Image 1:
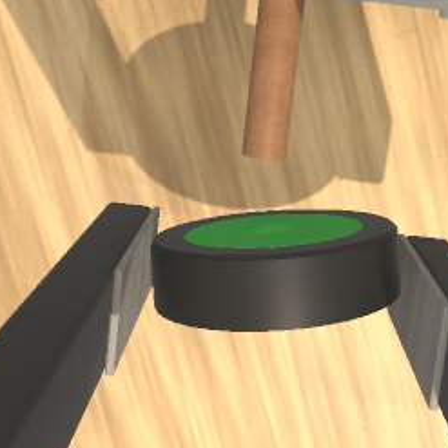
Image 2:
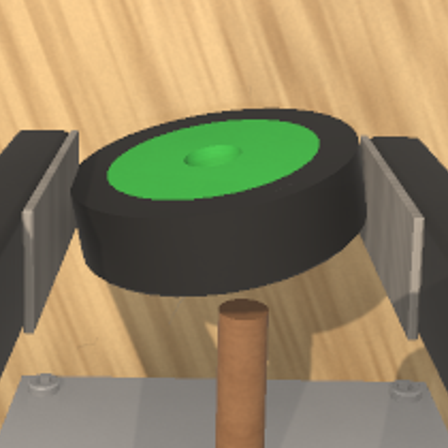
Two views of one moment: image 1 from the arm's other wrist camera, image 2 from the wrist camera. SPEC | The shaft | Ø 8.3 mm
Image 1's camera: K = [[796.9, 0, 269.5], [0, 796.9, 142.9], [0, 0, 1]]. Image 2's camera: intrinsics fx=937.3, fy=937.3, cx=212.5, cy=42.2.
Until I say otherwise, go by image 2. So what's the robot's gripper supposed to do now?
Swing the grasped wheel's rear end 10° right and 5° to the far side, pivoting on its leading end. Shift the grasped wheel 3.4 mm right. Then slide it straight on.
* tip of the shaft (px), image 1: [263, 155]
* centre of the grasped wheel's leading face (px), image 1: [273, 228]
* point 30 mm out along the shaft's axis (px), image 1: [245, 309]
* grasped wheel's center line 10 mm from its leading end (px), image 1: [276, 280]
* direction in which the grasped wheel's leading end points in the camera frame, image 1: [-0.06, -1.00, -0.07]
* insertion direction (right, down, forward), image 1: [0.12, -0.98, -0.15]
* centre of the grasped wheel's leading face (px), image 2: [224, 227]
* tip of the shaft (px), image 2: [243, 309]
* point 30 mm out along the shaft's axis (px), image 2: [248, 131]
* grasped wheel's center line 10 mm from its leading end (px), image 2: [215, 169]
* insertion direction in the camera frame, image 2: [-0.02, 0.99, 0.15]
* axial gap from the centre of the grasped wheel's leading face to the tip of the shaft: 13.8 mm
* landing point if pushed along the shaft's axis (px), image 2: [222, 307]
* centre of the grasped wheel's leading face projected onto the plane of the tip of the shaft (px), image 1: [281, 157]
